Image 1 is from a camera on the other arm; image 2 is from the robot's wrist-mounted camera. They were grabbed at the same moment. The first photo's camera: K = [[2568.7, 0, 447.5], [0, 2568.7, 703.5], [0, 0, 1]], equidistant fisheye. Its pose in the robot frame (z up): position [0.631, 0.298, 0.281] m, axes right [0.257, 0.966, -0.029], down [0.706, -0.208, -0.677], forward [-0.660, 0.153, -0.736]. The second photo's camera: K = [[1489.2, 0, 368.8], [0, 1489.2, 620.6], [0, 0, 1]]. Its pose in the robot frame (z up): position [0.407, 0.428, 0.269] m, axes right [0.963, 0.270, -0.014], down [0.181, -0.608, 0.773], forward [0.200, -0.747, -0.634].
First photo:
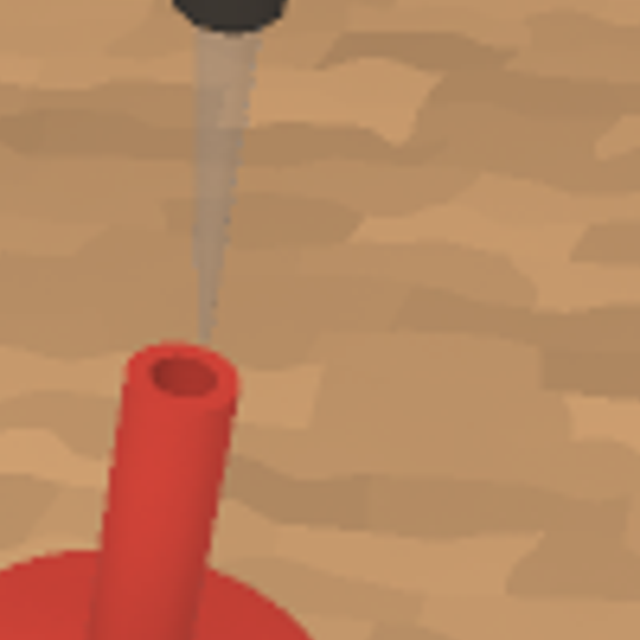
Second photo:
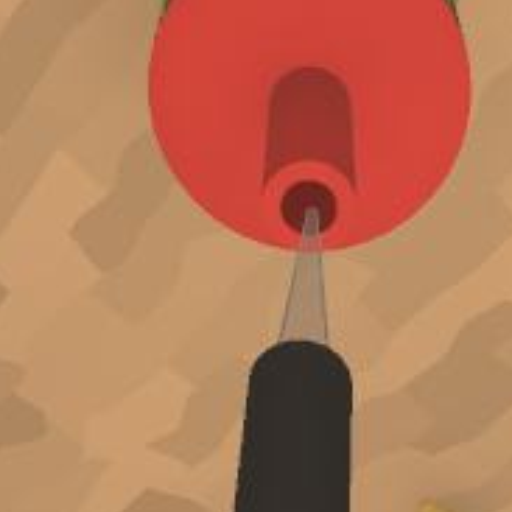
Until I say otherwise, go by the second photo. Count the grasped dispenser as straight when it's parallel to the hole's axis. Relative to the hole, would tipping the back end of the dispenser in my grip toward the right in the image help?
Yes
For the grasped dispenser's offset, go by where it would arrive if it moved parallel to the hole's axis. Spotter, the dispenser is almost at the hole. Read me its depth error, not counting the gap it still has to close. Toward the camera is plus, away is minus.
+1.4 mm
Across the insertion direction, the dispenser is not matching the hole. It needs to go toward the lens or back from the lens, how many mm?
Back from the lens, 1.4 mm.
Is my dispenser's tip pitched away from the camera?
No.
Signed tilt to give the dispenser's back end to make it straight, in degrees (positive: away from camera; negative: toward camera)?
-4.8°
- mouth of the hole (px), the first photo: [183, 376]
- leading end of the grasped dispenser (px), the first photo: [204, 338]
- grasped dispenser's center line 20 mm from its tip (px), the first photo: [216, 172]
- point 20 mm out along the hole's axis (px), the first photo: [211, 214]
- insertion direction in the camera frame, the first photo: [-0.20, 0.72, 0.66]
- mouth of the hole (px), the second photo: [309, 208]
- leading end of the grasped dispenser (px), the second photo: [312, 212]
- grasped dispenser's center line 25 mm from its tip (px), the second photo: [305, 316]
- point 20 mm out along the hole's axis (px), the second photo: [308, 273]
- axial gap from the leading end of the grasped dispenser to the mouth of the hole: 4.9 mm
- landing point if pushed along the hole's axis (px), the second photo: [312, 197]
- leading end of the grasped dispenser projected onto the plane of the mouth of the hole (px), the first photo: [197, 377]
